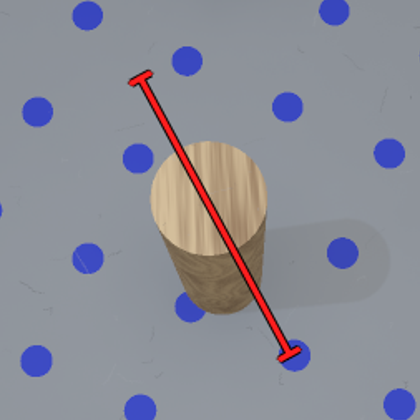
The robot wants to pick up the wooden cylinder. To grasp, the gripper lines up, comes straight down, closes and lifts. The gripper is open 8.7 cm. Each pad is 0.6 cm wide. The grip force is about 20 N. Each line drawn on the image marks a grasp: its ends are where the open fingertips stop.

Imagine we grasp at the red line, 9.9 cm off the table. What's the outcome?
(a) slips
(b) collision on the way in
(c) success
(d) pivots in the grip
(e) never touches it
c
